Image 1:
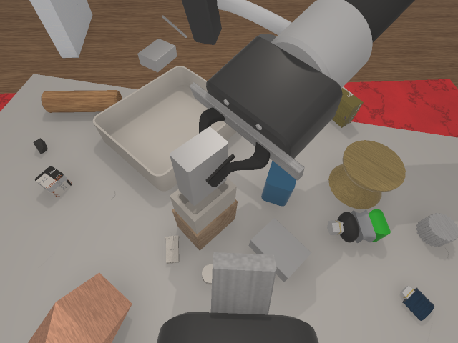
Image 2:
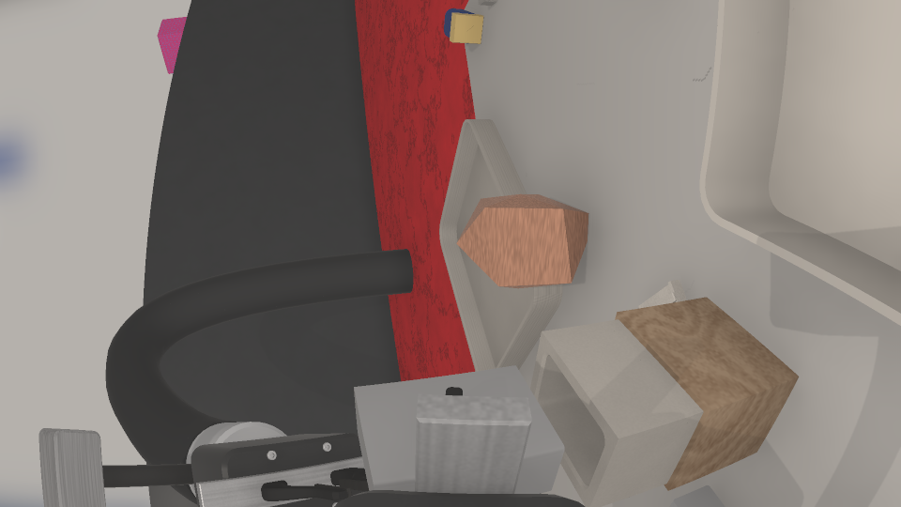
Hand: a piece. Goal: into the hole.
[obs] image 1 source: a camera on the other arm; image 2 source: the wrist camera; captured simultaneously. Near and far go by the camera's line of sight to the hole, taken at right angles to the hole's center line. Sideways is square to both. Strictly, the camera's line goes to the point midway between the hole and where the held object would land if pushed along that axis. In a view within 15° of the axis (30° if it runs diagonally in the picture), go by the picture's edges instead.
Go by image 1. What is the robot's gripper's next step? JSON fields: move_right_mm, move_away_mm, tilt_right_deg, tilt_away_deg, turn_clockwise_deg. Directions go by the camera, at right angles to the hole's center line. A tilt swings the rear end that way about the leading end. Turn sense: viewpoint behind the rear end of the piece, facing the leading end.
{"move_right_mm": 0.0, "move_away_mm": 0.0, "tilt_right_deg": 0, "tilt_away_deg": 0, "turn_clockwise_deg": 0}
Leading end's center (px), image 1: [203, 184]
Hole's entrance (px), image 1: [203, 190]
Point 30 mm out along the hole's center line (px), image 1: [202, 173]
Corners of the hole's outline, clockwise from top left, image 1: [177, 195], [211, 169], [229, 186], [195, 214]
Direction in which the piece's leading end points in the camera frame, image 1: [-0.04, 0.52, 0.85]
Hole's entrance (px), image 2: [565, 419]
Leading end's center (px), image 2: [532, 426]
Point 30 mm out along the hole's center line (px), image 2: [475, 437]
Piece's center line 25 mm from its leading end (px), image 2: [454, 441]
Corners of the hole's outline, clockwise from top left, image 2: [545, 351], [605, 438], [584, 490], [534, 404]
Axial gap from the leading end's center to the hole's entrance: 11.4 mm
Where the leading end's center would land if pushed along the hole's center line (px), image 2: [565, 419]
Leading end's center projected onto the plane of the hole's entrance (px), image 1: [203, 190]
